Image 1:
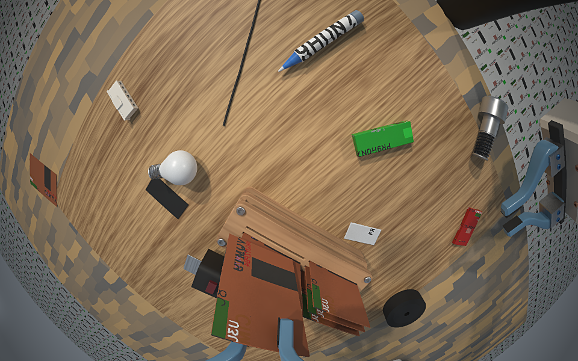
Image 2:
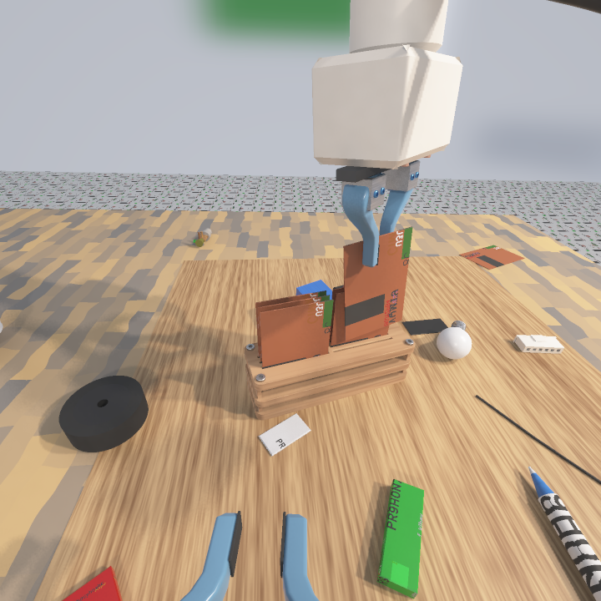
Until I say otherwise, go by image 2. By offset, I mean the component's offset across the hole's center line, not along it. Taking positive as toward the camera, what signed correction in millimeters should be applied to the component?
+9 mm

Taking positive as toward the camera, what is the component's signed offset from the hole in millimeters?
-9 mm

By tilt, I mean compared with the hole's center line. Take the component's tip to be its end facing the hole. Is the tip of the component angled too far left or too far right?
Too far right

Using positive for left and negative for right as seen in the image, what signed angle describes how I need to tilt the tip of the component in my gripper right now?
6°

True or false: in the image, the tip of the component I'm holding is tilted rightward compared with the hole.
True

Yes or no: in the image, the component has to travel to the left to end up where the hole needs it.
Yes

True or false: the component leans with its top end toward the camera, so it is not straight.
True

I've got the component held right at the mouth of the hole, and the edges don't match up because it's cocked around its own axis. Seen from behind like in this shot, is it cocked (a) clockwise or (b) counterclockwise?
b

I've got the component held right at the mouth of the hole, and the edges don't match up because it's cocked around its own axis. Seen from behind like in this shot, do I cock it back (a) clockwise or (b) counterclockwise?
a

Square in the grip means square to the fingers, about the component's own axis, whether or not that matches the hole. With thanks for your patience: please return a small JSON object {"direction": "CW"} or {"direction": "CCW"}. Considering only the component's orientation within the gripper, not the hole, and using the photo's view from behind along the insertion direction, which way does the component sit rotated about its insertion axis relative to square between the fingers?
{"direction": "CW"}

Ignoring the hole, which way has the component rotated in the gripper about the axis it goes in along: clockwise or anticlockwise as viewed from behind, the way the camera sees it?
clockwise
